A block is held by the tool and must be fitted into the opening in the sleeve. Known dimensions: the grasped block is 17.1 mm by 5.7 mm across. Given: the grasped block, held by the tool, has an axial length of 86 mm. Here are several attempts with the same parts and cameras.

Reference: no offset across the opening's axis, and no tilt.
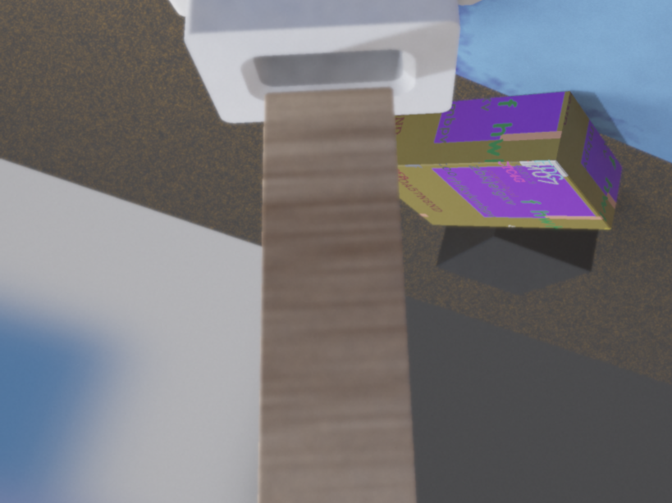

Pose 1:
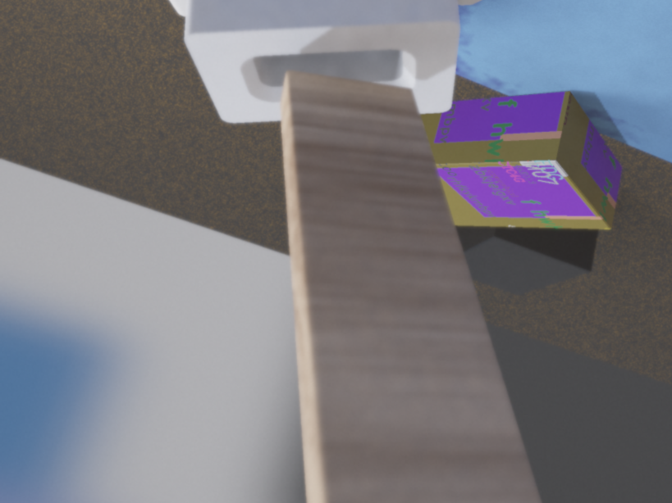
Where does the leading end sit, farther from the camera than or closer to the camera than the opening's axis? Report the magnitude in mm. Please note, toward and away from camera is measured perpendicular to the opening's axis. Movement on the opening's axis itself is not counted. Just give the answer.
1.4 mm closer
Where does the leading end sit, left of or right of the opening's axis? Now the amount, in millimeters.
2.2 mm right
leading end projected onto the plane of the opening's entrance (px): (345, 71)
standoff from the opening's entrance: 3.7 mm

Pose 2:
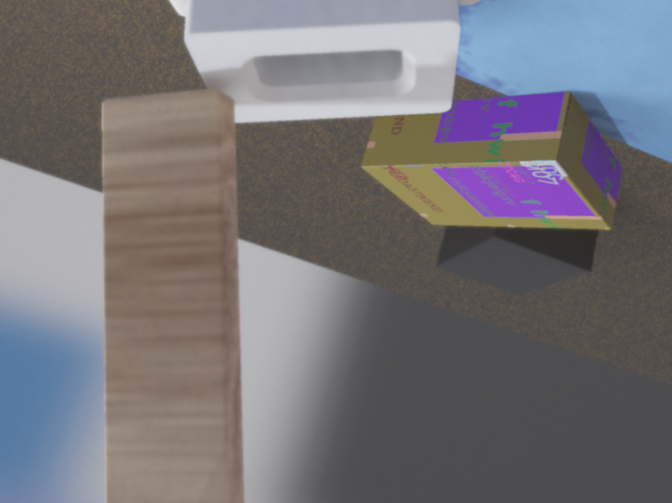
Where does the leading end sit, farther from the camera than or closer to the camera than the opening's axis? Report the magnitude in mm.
5.6 mm farther
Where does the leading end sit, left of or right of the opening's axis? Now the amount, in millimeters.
21.7 mm left
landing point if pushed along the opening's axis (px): (169, 89)
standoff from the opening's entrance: 1.3 mm

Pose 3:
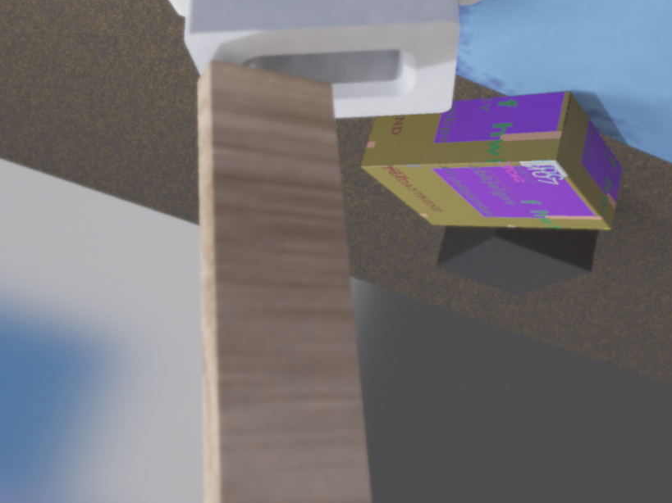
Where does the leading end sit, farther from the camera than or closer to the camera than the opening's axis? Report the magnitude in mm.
1.1 mm closer
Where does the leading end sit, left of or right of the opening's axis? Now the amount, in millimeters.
8.6 mm left
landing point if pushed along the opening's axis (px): (266, 71)
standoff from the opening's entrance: 1.3 mm

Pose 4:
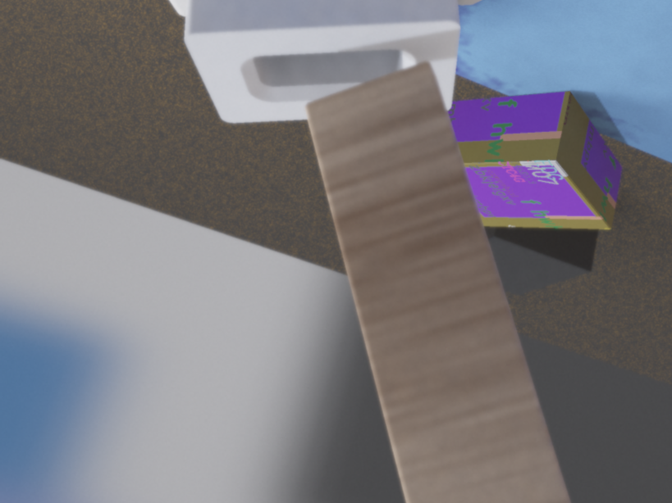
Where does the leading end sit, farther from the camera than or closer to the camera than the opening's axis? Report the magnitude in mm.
4.2 mm closer
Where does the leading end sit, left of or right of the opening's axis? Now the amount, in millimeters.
5.3 mm right
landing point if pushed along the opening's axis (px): (369, 59)
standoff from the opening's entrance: 4.5 mm

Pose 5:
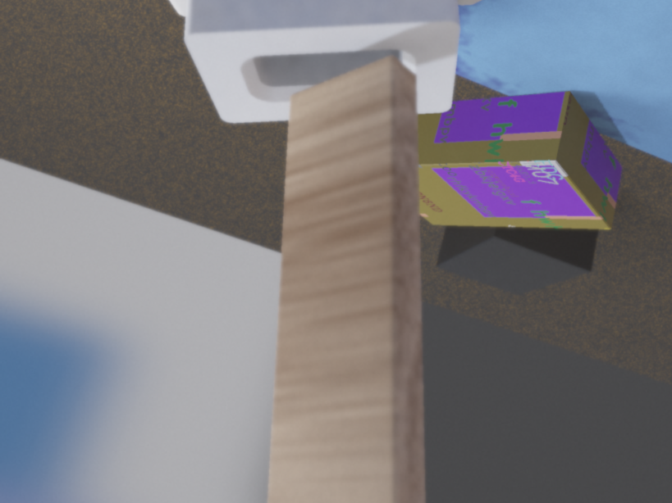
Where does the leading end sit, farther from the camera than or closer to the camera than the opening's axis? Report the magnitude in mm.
2.8 mm closer
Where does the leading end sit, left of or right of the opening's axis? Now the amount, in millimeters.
2.9 mm right
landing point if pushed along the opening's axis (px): (351, 65)
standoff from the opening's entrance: 2.6 mm

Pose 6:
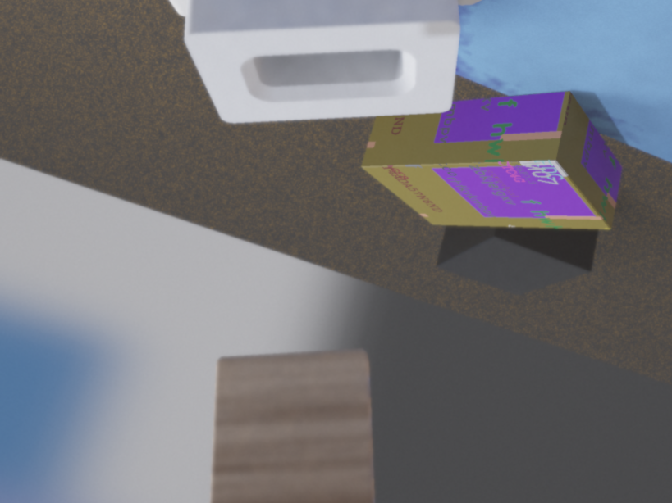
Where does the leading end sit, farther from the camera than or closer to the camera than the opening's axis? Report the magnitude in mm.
1.0 mm closer
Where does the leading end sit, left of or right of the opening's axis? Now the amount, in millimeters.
4.8 mm left
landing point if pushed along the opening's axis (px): (294, 73)
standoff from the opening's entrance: 38.6 mm

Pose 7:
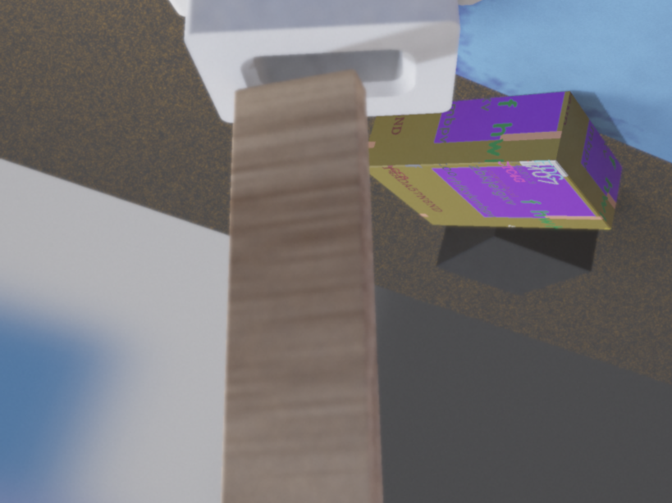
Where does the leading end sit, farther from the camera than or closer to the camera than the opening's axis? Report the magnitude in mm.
0.0 mm
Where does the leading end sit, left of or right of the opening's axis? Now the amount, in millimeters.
4.0 mm left
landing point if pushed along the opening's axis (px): (300, 76)
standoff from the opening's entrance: 1.7 mm
